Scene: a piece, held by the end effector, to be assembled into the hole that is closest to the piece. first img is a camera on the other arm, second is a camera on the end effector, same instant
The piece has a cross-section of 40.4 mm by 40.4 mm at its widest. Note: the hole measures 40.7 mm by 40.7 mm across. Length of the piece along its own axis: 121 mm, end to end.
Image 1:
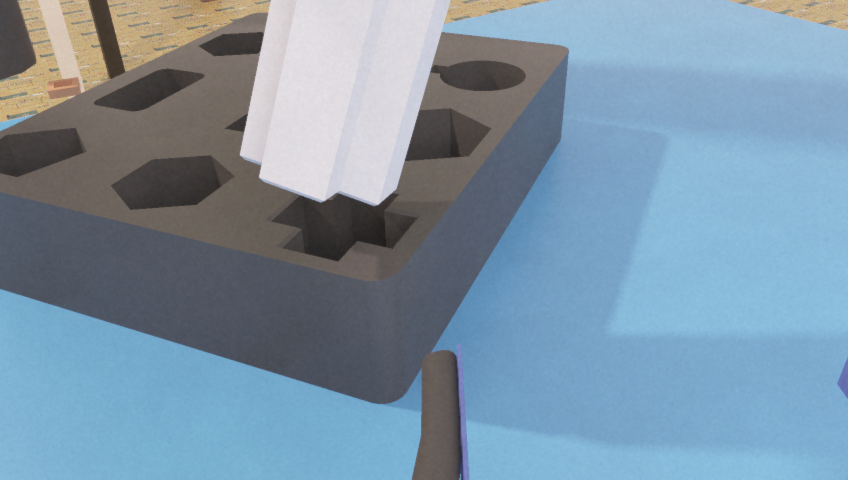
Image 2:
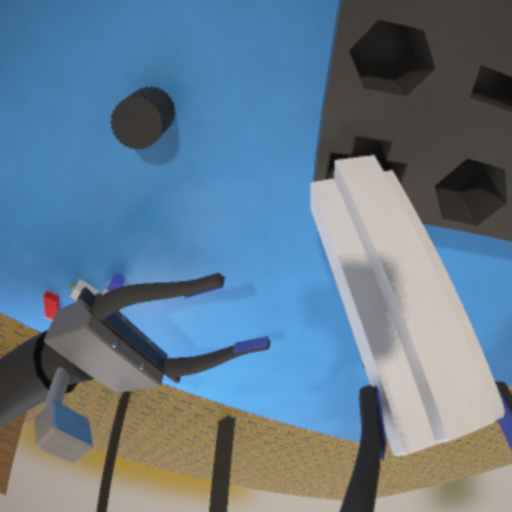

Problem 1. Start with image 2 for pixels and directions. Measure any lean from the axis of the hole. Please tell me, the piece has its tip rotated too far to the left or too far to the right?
Too far to the left.
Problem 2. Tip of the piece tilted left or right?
Left
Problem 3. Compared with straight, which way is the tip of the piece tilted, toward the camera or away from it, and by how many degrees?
Toward the camera, 17°
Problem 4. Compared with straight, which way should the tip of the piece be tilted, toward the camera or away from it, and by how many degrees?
Away from the camera, 17°
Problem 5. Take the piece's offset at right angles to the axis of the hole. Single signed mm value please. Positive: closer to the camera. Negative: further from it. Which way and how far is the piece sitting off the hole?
4
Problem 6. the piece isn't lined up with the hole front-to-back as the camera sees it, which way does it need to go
back, away from the camera
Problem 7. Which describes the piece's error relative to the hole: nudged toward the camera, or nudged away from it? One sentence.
It's nudged toward the camera.
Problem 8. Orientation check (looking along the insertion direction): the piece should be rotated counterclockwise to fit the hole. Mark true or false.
False
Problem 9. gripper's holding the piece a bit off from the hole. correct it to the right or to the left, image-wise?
to the right
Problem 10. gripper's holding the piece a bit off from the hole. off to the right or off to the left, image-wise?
to the left
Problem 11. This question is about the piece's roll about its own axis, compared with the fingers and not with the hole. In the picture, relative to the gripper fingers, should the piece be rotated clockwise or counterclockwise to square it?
It should be rotated counterclockwise.
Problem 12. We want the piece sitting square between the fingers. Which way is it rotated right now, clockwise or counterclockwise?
Right now it's rotated clockwise, by 2°.
